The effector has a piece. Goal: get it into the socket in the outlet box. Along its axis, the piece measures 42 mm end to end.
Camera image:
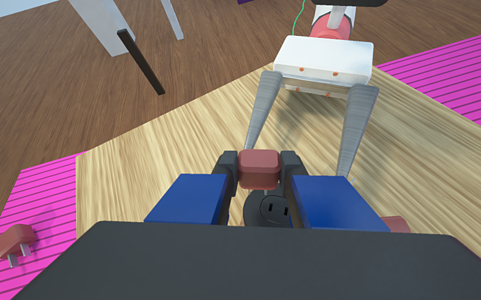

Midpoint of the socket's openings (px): [278, 209]
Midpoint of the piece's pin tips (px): [257, 191]
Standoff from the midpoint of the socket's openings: 17.6 mm
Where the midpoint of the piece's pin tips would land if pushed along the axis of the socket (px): [257, 202]
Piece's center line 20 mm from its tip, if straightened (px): [257, 176]

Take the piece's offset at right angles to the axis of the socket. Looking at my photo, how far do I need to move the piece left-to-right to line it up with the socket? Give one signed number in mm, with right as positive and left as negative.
+17.4 mm

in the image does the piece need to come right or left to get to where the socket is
right

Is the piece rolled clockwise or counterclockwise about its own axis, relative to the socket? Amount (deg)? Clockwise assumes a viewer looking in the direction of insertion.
14.6° counterclockwise

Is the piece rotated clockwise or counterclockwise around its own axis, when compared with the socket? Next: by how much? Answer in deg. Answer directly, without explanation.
14.6° counterclockwise

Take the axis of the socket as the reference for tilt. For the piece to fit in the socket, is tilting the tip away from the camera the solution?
No

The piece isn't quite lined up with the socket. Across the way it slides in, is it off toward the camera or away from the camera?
away

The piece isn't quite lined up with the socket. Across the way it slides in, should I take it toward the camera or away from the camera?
toward

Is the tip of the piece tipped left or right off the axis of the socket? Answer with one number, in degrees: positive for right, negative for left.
-2.5

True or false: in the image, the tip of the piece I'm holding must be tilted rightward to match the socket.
True
